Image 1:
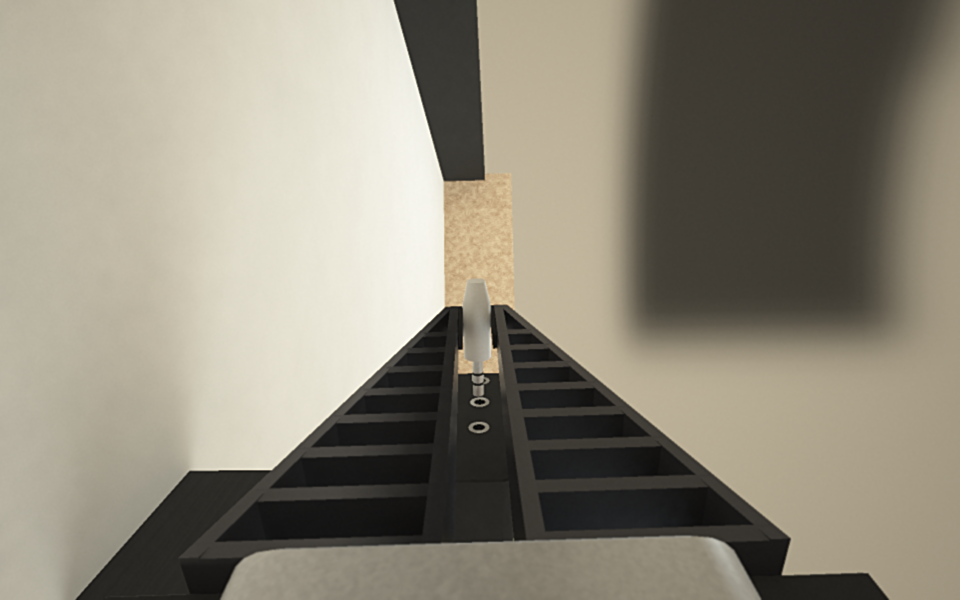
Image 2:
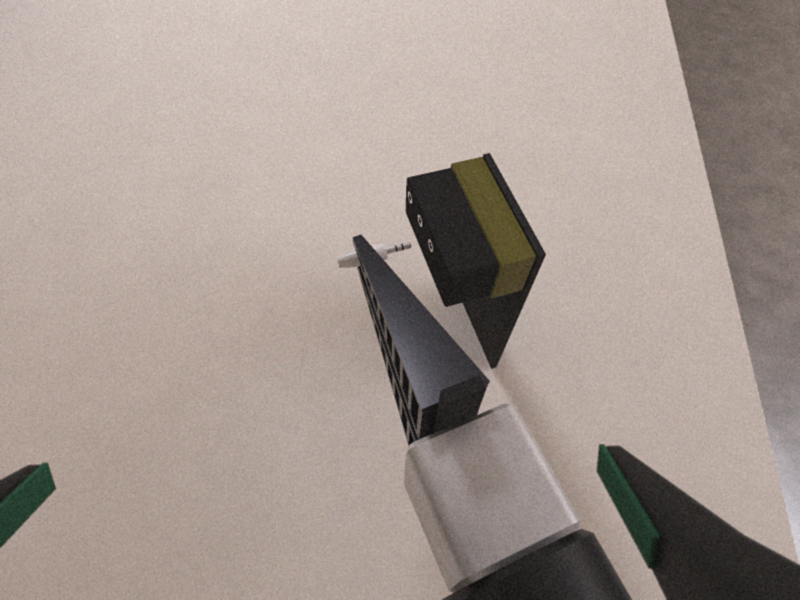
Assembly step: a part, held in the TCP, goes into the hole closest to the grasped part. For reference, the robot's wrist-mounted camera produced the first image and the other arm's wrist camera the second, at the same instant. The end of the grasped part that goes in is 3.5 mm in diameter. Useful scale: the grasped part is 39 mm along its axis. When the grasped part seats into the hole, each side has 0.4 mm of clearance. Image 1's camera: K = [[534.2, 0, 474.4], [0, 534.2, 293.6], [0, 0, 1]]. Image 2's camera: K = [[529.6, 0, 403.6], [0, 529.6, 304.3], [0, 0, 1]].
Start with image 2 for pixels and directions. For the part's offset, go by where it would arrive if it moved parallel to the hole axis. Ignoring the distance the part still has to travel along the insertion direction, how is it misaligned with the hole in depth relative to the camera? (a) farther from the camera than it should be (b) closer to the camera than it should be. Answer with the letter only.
a

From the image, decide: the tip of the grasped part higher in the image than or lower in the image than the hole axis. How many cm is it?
0.28 cm higher

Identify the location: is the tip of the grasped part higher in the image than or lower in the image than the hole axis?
Higher
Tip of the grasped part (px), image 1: (478, 395)
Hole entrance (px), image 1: (478, 427)
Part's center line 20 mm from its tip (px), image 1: (477, 339)
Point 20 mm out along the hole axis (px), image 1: (477, 372)
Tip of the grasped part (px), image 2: (410, 245)
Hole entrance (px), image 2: (430, 245)
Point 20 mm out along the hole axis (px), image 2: (394, 254)
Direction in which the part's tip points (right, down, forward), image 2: [0.95, -0.25, 0.18]
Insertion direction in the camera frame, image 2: [0.95, -0.25, 0.18]
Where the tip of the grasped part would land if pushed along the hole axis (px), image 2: (428, 240)
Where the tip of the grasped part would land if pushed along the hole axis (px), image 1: (479, 422)
